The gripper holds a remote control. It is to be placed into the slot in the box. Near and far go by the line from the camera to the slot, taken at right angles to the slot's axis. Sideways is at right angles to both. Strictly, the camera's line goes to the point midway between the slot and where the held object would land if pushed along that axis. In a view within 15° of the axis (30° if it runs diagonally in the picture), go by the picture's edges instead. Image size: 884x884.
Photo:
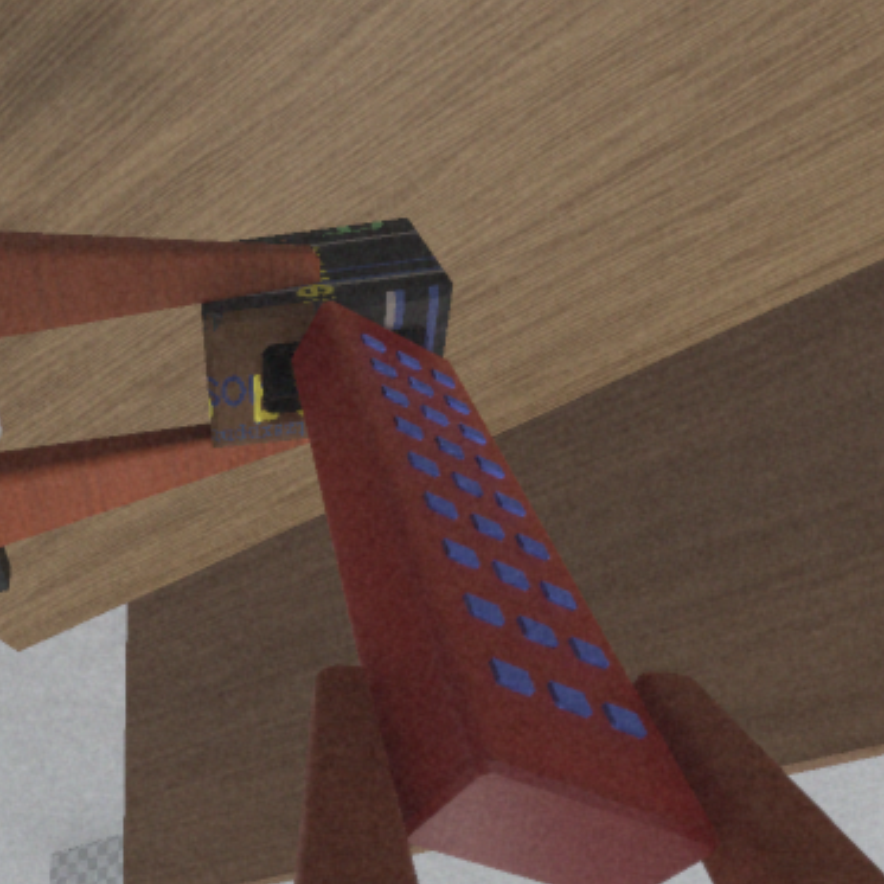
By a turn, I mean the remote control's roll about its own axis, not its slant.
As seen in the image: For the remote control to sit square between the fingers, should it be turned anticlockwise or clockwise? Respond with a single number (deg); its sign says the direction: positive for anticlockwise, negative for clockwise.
+23
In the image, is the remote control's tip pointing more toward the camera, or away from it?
Away
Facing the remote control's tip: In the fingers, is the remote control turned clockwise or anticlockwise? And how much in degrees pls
23° anticlockwise
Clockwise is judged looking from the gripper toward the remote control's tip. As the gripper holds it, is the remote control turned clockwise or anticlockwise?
Clockwise
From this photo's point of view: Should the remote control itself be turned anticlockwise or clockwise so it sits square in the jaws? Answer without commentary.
Anticlockwise
